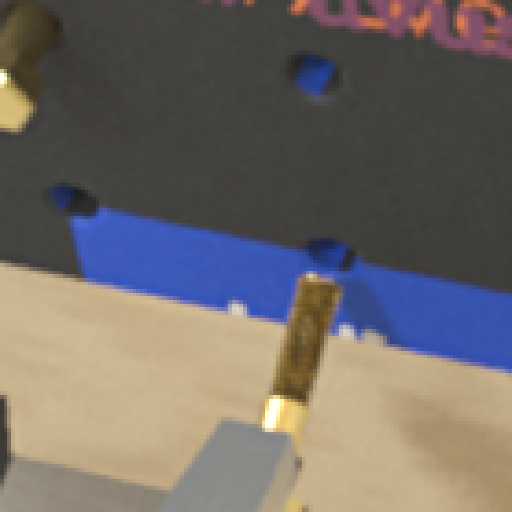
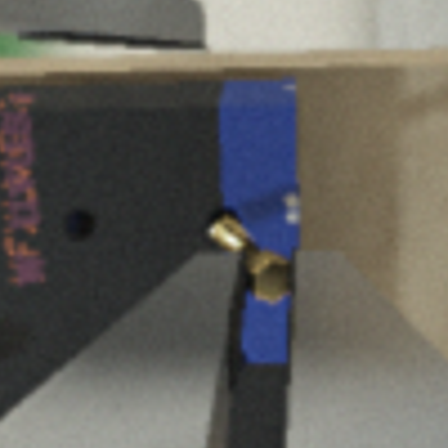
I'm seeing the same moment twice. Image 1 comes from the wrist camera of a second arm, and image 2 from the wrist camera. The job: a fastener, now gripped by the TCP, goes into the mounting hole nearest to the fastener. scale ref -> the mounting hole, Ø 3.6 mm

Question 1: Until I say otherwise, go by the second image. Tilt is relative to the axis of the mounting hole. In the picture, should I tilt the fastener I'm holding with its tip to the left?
No
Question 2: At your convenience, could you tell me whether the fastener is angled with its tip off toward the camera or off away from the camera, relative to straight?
Away
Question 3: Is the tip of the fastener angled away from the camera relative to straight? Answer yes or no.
yes
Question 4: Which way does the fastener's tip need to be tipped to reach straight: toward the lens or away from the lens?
Toward the lens, by 5°.
